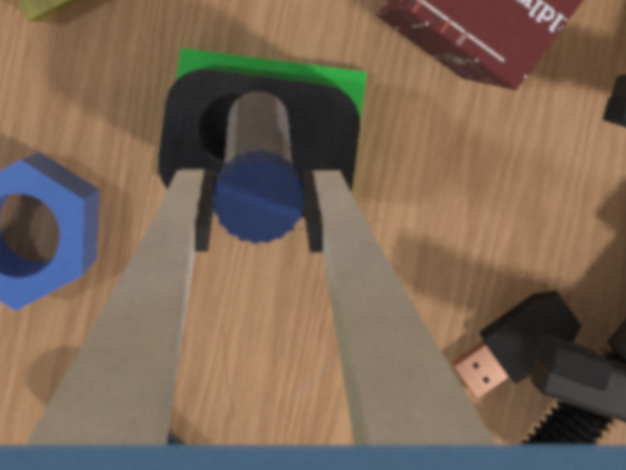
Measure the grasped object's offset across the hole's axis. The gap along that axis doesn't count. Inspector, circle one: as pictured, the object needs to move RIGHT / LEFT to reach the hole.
Left

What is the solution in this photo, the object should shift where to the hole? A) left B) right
A

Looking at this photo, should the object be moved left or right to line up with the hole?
It should be moved left.

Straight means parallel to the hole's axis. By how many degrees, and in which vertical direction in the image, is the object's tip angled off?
15.8° up

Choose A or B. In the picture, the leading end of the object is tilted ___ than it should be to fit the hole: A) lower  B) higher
B

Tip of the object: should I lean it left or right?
Right.

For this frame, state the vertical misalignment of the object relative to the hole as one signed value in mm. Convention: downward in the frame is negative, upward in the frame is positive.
+4.6 mm

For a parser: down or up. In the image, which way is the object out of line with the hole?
up
